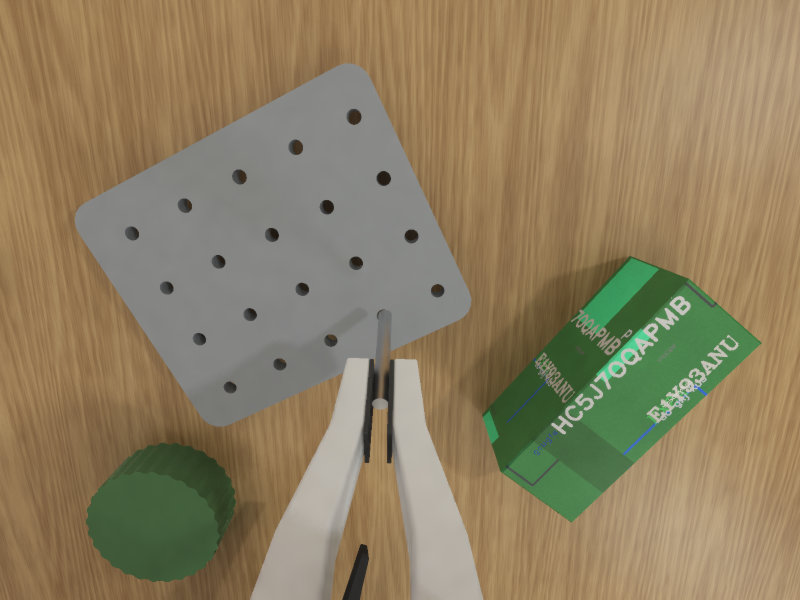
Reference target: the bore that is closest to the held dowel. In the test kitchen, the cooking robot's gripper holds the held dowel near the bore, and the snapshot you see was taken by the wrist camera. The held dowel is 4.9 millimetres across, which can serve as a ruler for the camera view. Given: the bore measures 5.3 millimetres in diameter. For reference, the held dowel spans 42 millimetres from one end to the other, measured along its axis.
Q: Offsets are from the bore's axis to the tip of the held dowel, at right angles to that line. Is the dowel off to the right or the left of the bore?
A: It's off to the right.
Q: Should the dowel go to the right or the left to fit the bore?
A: It should go to the left.
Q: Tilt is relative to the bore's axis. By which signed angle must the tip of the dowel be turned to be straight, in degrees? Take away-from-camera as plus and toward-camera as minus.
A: +21°
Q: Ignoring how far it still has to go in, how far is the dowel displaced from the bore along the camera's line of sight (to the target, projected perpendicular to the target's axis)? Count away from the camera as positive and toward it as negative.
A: -4.3 mm
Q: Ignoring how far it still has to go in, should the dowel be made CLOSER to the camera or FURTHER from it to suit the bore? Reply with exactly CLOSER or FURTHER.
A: FURTHER
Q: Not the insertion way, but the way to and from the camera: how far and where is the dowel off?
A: 4.3 mm too close to the camera
